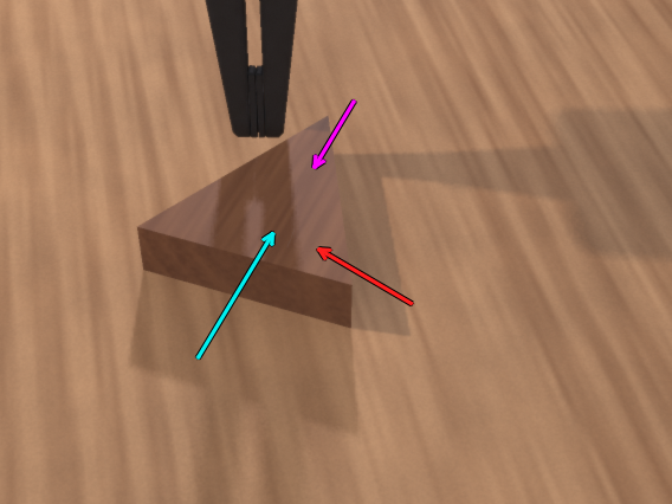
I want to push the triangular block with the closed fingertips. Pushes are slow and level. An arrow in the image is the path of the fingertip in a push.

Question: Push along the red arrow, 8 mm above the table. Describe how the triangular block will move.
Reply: It slides, and turns clockwise by about 15° (seen from above).
